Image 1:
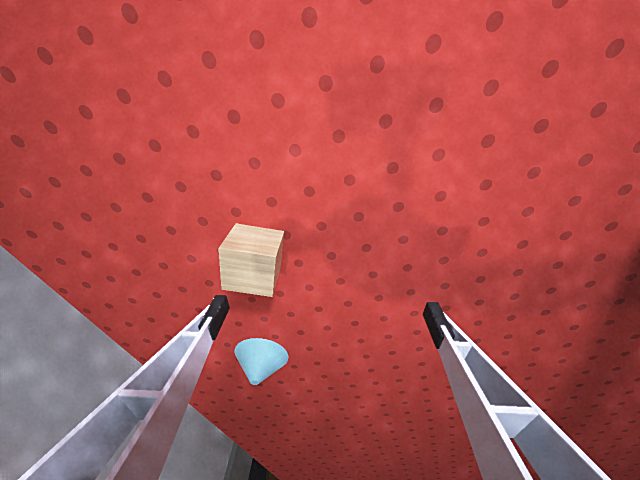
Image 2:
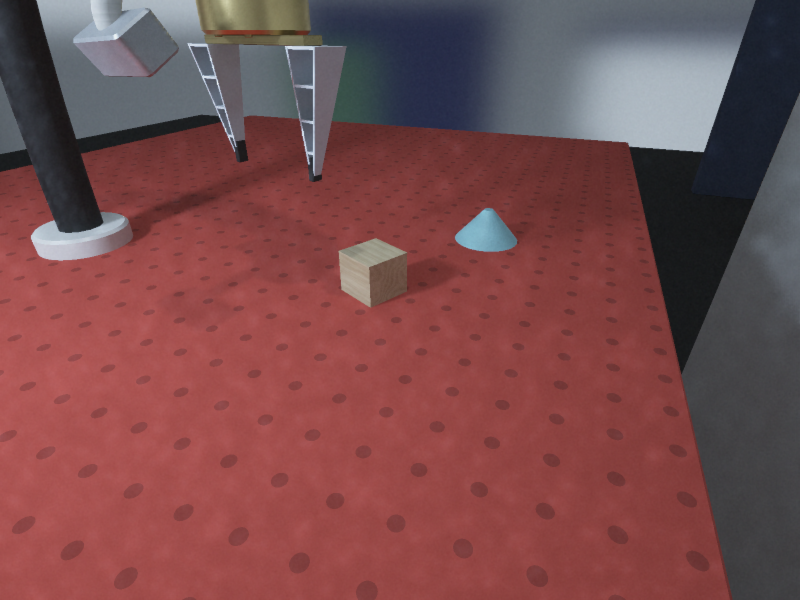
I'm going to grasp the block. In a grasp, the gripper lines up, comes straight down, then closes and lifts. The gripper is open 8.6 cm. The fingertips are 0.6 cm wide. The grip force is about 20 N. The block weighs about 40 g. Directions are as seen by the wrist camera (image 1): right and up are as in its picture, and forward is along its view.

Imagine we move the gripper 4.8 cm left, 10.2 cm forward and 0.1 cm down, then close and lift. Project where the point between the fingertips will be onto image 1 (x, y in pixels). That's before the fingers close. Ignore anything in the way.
(266, 273)

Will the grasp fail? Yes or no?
No
